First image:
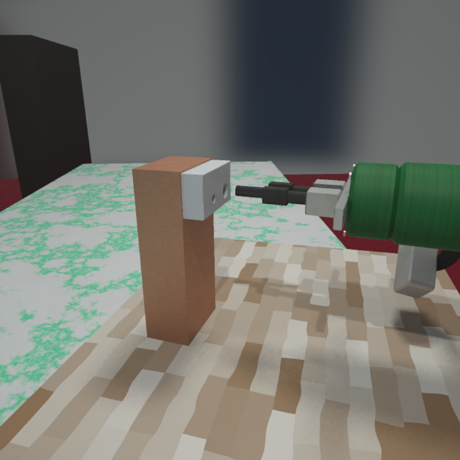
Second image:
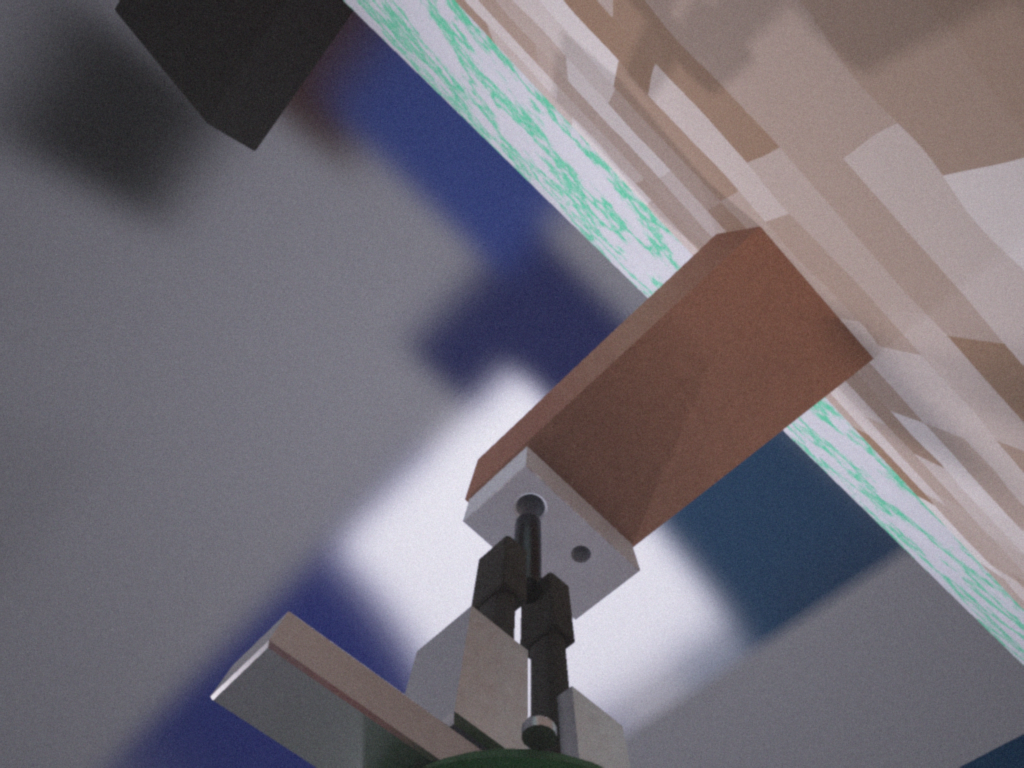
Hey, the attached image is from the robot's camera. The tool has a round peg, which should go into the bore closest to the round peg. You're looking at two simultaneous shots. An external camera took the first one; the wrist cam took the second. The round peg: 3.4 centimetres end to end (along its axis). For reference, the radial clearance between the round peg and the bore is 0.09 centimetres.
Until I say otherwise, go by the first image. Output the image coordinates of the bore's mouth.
(225, 190)
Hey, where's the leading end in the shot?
(236, 190)
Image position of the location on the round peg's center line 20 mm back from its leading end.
(259, 192)
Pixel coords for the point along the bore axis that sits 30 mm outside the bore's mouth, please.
(259, 193)
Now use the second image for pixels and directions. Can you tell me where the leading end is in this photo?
(528, 524)
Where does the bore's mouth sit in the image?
(530, 508)
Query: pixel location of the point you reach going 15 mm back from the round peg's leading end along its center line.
(527, 550)
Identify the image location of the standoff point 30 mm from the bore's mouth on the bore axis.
(528, 559)
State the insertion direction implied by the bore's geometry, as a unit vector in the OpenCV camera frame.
[0.06, -0.27, 0.96]
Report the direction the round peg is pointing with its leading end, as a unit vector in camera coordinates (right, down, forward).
[0.05, -0.26, 0.96]
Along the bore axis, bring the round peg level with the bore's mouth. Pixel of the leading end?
(528, 509)
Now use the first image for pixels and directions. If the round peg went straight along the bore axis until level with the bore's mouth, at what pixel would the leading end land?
(225, 189)
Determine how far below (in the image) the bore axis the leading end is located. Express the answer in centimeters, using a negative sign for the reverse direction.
-0.07
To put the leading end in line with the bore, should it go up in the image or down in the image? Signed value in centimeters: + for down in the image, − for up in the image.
+0.07
